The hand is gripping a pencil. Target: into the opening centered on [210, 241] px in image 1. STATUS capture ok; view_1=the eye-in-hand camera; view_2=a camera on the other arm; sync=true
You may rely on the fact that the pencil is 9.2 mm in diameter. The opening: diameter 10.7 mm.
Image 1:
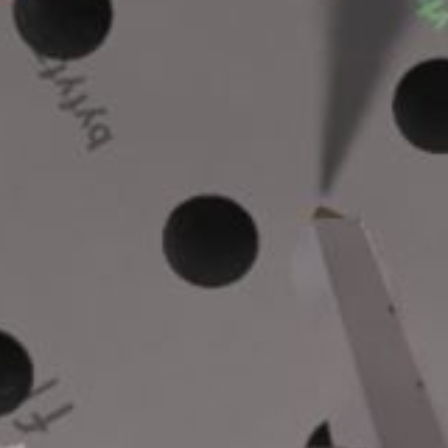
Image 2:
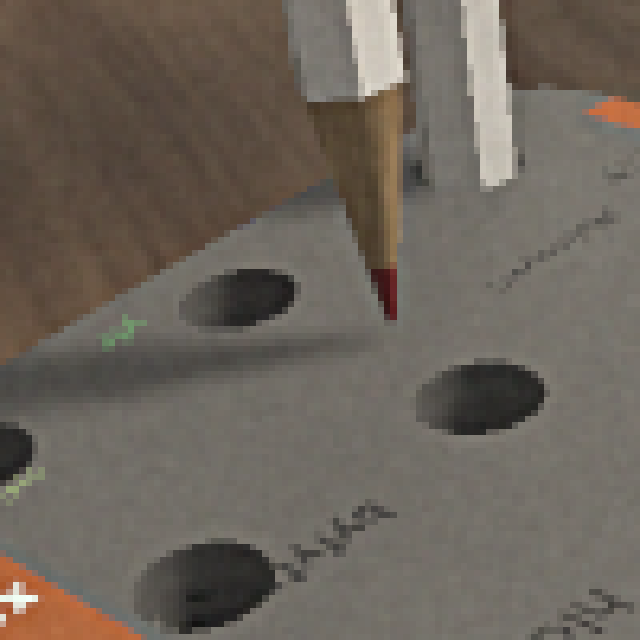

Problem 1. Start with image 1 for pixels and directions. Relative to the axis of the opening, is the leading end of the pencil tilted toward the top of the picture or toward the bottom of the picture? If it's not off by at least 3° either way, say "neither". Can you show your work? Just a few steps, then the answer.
Leading end at [321, 209]
50 mm back along its center line: [363, 341]
If it were straight, that would be at [290, 346]
The difference has a component of 3.9 px toward the top of the picture
At about 11.13 px/mm, that's 3.9 / 11.13 = 0.4 mm
Its rear end leans asin(0.4 / 50) = 0° that way
Answer: neither
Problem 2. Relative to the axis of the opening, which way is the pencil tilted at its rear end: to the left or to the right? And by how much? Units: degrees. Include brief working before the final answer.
Leading end at [321, 209]
50 mm back along its center line: [363, 341]
If it were straight, that would be at [290, 346]
The difference has a component of 72.3 px to the right
At about 11.65 px/mm, that's 72.3 / 11.65 = 6.2 mm
Its rear end leans asin(6.2 / 50) = 7° that way, so its leading end points to the left
Answer: Right, 7°
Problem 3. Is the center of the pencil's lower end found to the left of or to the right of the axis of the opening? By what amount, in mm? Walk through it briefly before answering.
Leading end at [321, 209], opening at [210, 241]
Gap along the axis ≈ 1.7 mm
Pushed straight in, it lands at [321, 206]
Its miss has a component of 112.1 px to the right
Scale that way ≈ 9.14 px/mm
Offset = 112.1 / 9.14 = 12.3 mm
Answer: Right, 12.3 mm
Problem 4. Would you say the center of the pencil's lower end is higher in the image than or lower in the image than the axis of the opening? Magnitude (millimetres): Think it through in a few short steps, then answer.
Leading end at [321, 209], opening at [210, 241]
Gap along the axis ≈ 1.7 mm
Pushed straight in, it lands at [321, 206]
Its miss has a component of 34.8 px toward the top of the picture
Scale that way ≈ 8.86 px/mm
Offset = 34.8 / 8.86 = 3.9 mm
Answer: Higher, 3.9 mm
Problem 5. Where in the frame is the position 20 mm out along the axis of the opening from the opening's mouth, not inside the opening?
[190, 291]
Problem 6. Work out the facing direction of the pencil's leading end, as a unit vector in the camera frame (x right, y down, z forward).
[-0.14, -0.23, 0.96]
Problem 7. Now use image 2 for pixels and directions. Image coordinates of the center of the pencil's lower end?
[392, 319]
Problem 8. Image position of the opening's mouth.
[479, 397]
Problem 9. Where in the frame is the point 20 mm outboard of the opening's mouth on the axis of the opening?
[451, 173]
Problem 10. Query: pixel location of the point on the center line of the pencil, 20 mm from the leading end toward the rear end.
[352, 93]
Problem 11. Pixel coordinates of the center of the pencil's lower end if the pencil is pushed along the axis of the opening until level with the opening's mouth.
[394, 337]
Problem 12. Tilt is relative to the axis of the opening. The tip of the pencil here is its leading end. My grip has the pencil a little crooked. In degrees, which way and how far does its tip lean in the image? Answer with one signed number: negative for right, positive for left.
-2°
